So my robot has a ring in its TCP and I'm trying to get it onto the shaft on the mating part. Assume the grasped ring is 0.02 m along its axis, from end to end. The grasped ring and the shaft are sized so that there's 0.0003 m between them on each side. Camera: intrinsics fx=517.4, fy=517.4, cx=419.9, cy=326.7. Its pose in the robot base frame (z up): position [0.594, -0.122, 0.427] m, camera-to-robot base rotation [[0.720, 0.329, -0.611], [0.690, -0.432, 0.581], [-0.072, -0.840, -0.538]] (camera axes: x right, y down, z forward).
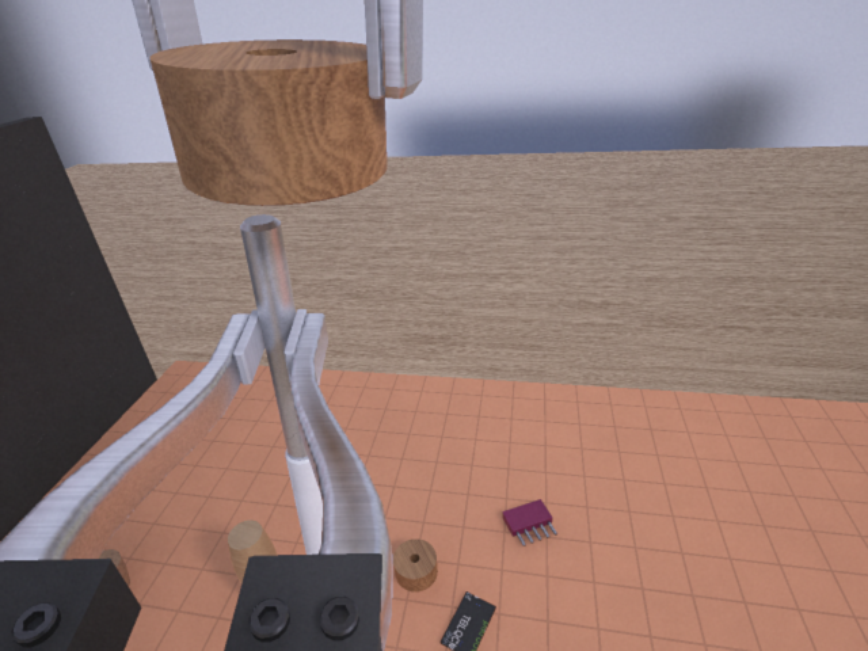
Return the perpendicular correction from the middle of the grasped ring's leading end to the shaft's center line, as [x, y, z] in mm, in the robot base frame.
[-4.7, -5.3, 0.4]
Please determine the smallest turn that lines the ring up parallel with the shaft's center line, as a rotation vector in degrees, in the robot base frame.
[-1, -3, 0]
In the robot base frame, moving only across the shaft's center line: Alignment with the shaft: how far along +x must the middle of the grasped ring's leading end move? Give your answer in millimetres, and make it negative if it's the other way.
-4.7
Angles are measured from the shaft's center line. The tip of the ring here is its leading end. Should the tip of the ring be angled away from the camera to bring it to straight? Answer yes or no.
no
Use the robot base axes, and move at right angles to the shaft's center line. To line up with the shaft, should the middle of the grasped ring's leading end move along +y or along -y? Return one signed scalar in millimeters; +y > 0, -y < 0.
-5.3
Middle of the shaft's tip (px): (259, 219)
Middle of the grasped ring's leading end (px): (288, 169)
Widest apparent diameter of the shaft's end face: 31 px
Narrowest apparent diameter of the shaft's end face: 10 px
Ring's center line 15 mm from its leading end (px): (275, 82)
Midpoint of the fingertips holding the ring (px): (281, 85)
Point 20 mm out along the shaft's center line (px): (239, 112)
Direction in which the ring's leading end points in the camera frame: [0.00, 0.82, 0.57]
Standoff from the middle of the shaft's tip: 9.7 mm
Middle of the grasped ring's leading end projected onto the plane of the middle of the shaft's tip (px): (295, 218)
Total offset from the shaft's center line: 7.1 mm
